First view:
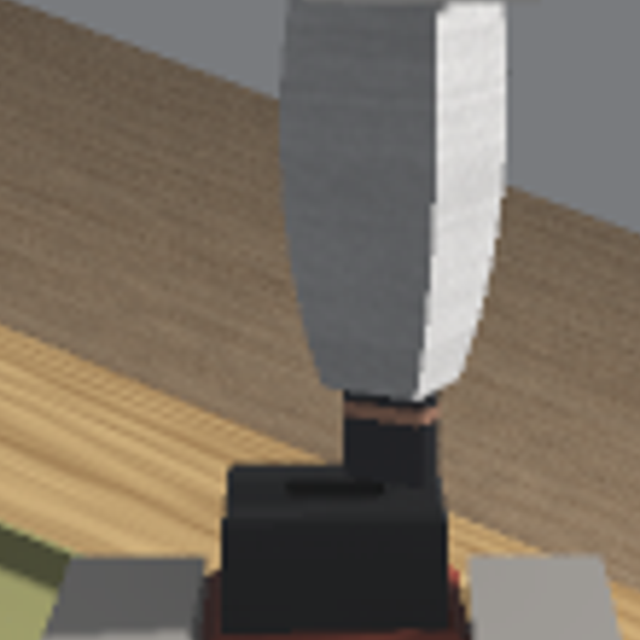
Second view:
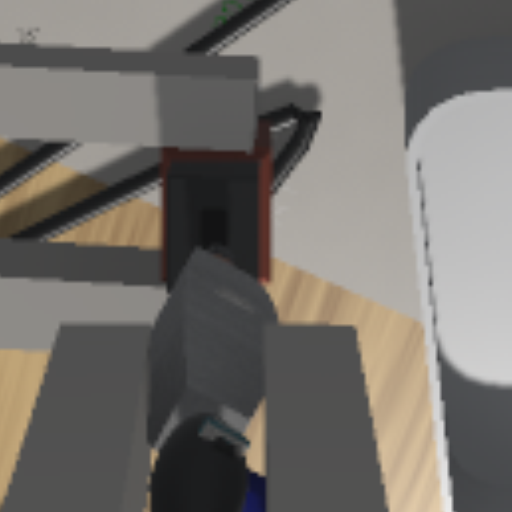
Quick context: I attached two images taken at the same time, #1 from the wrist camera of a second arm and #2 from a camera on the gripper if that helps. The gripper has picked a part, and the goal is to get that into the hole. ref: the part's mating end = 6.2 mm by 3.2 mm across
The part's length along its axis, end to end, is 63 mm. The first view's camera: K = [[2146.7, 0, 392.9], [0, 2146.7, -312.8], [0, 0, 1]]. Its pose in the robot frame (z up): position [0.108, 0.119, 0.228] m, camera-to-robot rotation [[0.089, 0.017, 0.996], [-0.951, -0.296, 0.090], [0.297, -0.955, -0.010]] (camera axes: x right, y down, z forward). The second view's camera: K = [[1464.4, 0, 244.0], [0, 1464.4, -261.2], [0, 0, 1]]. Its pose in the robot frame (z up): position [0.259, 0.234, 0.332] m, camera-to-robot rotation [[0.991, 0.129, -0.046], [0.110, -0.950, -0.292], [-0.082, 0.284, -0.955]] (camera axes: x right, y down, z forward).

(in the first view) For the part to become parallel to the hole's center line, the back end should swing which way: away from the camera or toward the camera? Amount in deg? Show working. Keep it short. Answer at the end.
If it were straight, the part would be seen about 72° from end-on
It's seen about 73° from end-on
Its back end leans 73 - 72 = 1° away from the camera, so its leading end points toward the camera
=> toward, 1°

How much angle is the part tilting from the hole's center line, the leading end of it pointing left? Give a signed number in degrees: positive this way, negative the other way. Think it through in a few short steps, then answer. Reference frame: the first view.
Leading end at [390, 476]
30 mm back along its center line: [396, 35]
If it were straight, that would be at [389, 36]
The difference has a component of 7.0 px right
At about 14.45 px/mm, that's 7.0 / 14.45 = 0.5 mm
Its back end leans asin(0.5 / 30) = 1° that way, so its leading end points left
=> 1

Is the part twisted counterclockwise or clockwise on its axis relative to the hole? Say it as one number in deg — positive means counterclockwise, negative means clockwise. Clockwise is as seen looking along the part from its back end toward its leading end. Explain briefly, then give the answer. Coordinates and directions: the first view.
Across its leading end, its midline runs from [350, 470] to [431, 483]
Matched to the hole, that would run from [344, 476] to [435, 476]
So it's rolled about 28° clockwise
=> -28

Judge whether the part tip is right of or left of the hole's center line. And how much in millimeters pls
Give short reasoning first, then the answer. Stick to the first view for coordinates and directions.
Leading end at [390, 476], hole at [334, 488]
Gap along the axis ≈ 0.7 mm
Pushed straight in, it lands at [390, 487]
Its miss has a component of 56.0 px right
Scale that way ≈ 14.61 px/mm
Offset = 56.0 / 14.61 = 3.8 mm
=> right, 3.8 mm

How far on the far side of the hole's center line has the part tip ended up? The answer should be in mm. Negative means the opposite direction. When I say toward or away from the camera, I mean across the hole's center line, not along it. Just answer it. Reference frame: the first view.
0.0

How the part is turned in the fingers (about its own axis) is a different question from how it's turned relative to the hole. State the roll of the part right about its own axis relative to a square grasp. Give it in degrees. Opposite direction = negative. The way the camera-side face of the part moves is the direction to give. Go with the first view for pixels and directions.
-28

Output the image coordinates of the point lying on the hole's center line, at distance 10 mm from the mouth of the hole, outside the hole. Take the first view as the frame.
[334, 340]

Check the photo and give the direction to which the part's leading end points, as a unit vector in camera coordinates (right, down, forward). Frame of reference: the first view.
[-0.01, 1.00, -0.06]

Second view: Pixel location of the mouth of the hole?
[213, 235]

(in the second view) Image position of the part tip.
[212, 268]

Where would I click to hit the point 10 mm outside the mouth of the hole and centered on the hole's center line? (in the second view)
[209, 262]

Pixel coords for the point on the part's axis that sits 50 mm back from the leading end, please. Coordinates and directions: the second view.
[199, 466]

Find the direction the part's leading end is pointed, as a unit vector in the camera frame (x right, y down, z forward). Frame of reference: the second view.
[0.00, 0.00, 1.00]

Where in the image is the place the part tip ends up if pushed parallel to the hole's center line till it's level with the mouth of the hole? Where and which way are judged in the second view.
[212, 266]
